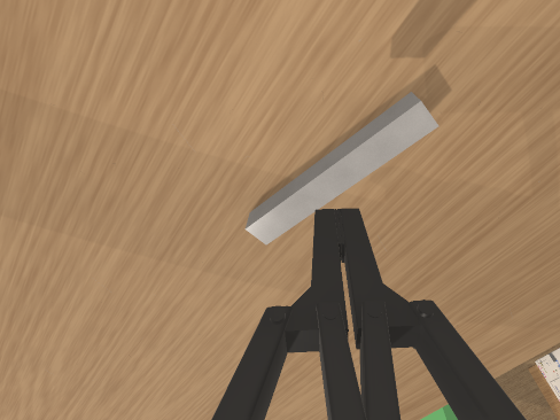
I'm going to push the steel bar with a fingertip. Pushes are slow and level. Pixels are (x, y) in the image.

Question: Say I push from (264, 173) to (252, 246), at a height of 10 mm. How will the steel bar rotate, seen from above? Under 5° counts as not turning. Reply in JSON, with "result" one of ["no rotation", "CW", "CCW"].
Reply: {"result": "CCW"}
